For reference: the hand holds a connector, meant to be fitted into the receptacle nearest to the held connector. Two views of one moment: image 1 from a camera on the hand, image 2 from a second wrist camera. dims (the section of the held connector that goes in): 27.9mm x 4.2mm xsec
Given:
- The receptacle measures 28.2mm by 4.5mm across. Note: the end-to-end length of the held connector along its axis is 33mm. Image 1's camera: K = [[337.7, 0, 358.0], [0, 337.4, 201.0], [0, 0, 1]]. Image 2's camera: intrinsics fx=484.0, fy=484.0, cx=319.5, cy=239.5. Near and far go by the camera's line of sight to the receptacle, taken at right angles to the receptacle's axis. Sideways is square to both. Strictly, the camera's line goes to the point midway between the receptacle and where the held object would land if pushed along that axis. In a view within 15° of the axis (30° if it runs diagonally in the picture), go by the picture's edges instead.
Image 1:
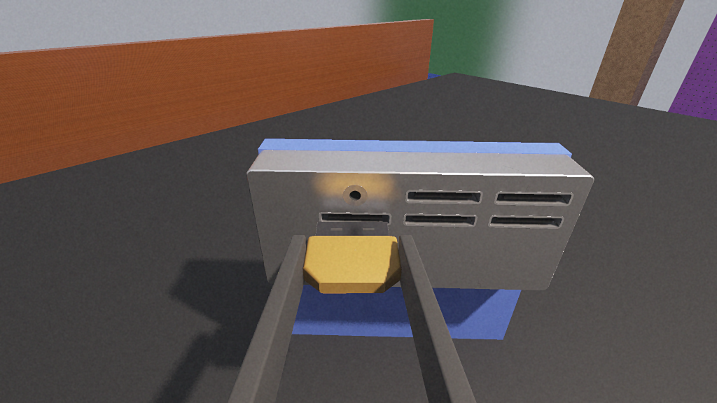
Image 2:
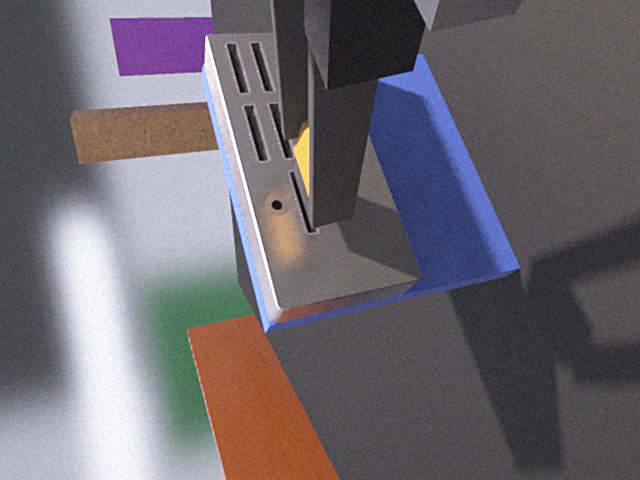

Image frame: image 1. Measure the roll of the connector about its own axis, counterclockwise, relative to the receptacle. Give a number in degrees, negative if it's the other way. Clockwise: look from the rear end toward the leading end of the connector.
0
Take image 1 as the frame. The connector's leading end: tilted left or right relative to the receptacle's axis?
Left
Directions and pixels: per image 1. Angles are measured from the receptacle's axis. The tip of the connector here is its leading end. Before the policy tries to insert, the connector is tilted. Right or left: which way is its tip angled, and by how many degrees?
Left, 2 degrees
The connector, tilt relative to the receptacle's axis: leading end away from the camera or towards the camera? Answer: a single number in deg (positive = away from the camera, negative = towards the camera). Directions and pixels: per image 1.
-1
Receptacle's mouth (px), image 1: [355, 218]
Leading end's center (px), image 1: [352, 225]
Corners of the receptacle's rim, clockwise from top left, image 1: [320, 213], [389, 214], [389, 223], [321, 222]
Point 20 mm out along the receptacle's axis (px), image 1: [353, 250]
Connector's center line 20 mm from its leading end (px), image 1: [352, 260]
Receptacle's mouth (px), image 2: [303, 201]
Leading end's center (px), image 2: [306, 197]
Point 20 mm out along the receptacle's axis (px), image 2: [315, 175]
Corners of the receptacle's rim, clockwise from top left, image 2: [289, 172], [299, 170], [318, 231], [307, 233]
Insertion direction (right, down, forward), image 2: [-0.24, 0.41, 0.88]
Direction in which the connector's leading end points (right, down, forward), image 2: [-0.25, 0.44, 0.86]
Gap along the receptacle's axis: 5 mm
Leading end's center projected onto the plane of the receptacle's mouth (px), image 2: [304, 203]
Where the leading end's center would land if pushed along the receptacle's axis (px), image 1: [352, 218]
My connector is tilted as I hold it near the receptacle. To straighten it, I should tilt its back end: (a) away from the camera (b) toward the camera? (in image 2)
b
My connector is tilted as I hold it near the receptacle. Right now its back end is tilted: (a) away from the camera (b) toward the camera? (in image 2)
a
